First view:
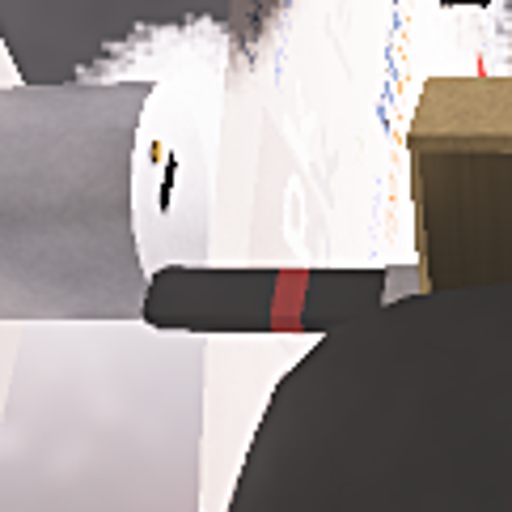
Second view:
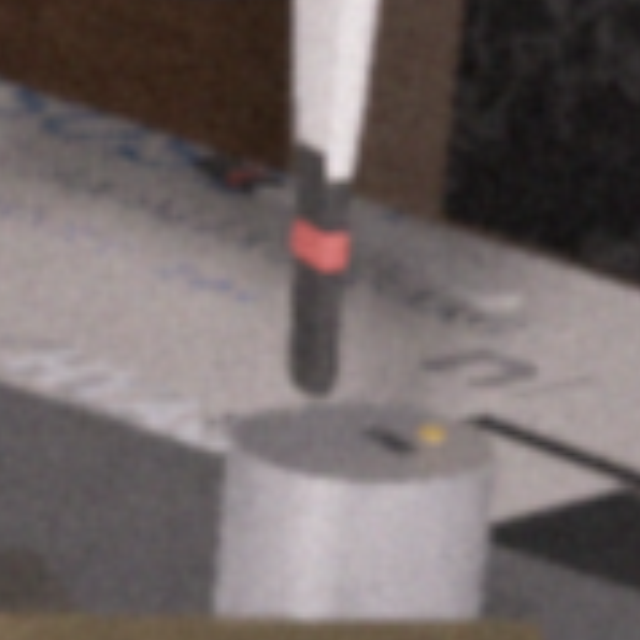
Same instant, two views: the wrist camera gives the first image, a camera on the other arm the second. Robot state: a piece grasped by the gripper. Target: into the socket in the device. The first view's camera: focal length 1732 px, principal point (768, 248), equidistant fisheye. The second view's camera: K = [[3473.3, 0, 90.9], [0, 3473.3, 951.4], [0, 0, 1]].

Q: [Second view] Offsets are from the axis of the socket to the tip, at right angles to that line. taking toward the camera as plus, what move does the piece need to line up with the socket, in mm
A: +9.4 mm

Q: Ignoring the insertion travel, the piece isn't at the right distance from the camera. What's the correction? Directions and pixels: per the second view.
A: Bring it closer to the camera.

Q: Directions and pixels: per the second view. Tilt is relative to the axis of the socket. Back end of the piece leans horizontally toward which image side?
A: Left

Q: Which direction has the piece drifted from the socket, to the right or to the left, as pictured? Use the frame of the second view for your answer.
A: It has drifted to the left.

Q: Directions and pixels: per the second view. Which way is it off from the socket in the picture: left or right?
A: Left

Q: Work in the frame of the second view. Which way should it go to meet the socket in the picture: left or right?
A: Right
